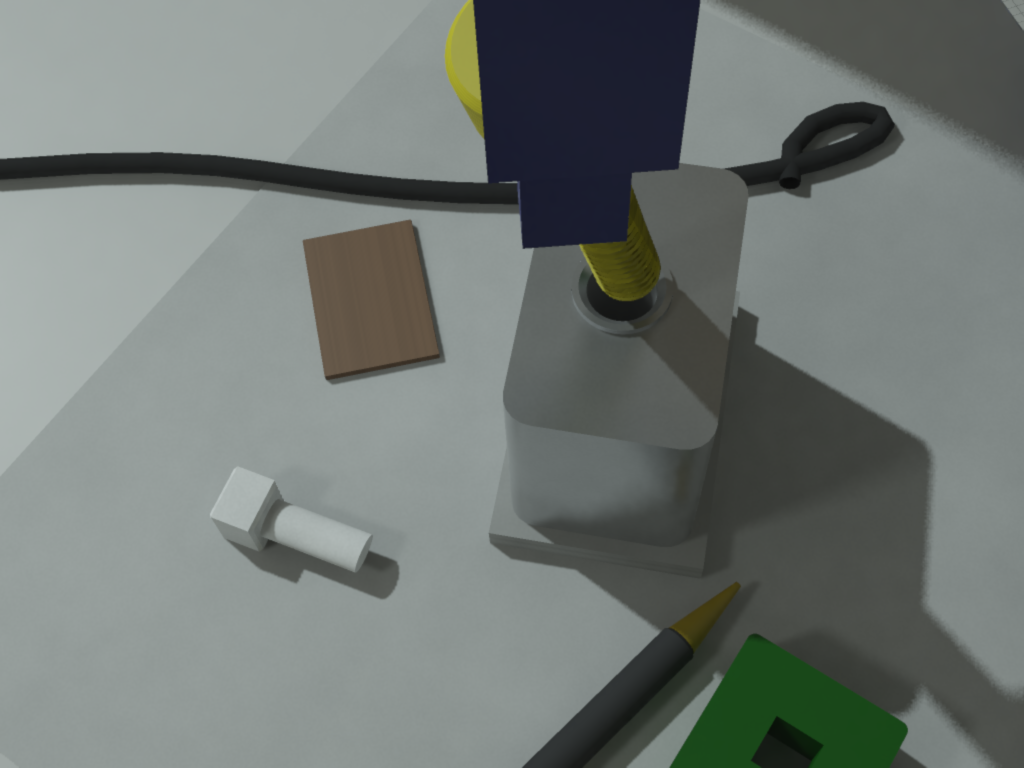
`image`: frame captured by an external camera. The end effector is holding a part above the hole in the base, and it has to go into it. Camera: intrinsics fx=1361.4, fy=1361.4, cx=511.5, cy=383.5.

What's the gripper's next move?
Swing the part's upper end 11 deg to the right and 10 deg away from the viewer, pivoting on its leading end. Shift the part 1 mm to the left. Then push it straight in.

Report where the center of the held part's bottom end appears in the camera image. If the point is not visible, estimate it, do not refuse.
[629, 272]

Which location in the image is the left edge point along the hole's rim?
[586, 283]

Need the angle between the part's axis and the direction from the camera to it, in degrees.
24 deg

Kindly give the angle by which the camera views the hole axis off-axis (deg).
31 deg

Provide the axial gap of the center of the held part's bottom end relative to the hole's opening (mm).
6 mm

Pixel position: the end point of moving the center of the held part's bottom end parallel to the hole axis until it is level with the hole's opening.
[627, 285]
